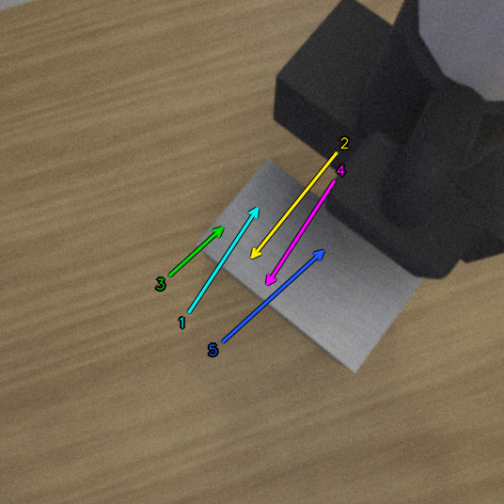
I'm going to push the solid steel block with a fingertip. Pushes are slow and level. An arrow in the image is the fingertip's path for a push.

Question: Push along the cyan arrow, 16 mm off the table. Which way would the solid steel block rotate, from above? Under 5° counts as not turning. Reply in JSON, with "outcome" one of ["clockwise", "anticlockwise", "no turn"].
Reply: {"outcome": "clockwise"}
